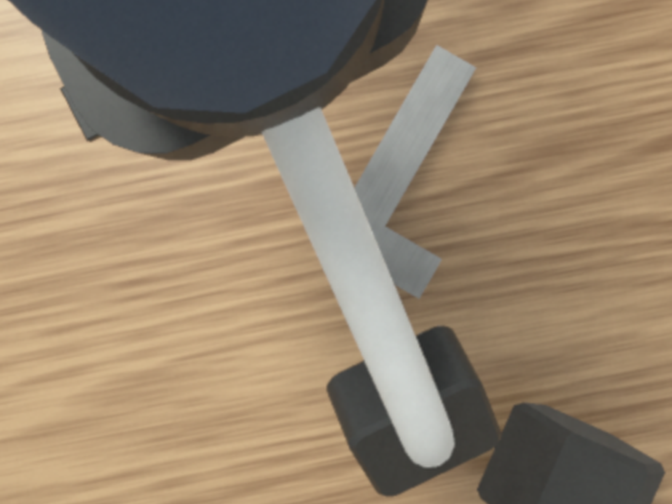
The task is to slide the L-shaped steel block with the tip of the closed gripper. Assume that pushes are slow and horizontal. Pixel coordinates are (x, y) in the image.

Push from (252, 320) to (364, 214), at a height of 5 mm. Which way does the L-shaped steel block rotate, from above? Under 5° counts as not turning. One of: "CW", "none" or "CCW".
none
